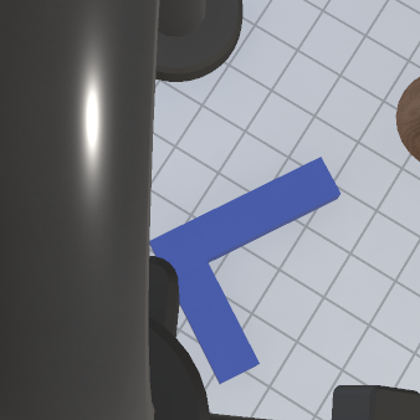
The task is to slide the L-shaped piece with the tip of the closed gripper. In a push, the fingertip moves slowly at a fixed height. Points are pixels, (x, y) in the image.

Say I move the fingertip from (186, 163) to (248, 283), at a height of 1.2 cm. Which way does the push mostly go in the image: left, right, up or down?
down

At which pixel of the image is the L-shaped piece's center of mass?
(233, 257)

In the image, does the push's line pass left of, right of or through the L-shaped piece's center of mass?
Through it

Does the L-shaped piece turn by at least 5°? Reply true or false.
false
